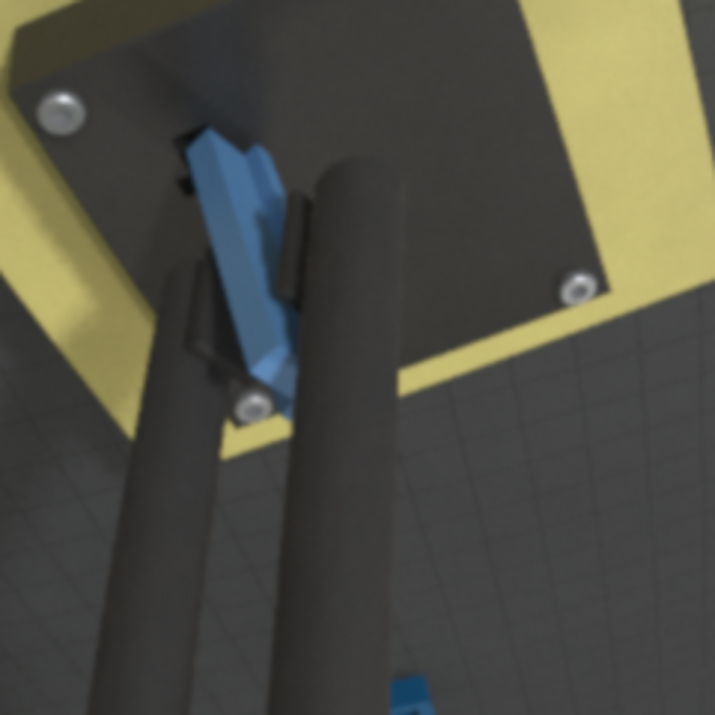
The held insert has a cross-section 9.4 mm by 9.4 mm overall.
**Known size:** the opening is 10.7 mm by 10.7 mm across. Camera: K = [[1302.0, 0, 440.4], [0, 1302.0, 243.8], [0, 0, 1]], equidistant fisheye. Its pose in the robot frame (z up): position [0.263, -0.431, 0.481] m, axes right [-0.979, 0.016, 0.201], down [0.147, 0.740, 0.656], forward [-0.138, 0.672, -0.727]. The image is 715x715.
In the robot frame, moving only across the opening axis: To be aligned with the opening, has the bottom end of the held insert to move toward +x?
yes

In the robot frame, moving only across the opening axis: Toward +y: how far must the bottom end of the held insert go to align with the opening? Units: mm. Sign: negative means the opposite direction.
1.1

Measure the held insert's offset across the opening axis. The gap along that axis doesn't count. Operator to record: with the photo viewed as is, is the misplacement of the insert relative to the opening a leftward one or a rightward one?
Rightward

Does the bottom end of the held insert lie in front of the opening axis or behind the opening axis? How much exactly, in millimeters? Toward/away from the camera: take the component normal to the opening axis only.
in front, 1.2 mm

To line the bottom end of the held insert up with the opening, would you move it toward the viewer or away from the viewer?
away

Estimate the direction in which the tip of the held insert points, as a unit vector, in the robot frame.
[0.10, 0.14, -0.98]

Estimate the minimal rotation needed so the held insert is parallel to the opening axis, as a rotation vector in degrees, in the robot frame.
[-8, 6, 0]

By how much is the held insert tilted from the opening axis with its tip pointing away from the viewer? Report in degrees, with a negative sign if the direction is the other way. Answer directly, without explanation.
8.4

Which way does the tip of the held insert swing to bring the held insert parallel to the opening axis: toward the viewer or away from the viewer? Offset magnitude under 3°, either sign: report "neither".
toward

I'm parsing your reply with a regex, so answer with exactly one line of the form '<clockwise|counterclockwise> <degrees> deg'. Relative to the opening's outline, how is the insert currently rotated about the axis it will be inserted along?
counterclockwise 22.0 deg

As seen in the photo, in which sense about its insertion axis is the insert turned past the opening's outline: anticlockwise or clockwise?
anticlockwise

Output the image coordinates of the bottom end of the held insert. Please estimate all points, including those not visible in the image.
(221,158)

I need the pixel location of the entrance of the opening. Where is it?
(204,158)

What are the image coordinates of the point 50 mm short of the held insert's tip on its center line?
(294,377)

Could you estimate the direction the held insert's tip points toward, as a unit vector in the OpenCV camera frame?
[-0.29, -0.53, 0.80]

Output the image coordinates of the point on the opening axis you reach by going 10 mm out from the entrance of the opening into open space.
(208,203)

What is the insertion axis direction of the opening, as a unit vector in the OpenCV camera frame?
[-0.20, -0.66, 0.73]

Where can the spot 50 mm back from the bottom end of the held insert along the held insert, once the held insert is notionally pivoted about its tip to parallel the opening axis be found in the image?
(257,431)

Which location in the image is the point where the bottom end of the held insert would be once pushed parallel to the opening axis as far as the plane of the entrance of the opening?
(220,150)

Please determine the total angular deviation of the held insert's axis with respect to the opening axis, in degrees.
10.0°

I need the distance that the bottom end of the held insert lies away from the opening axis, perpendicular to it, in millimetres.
2.8 mm
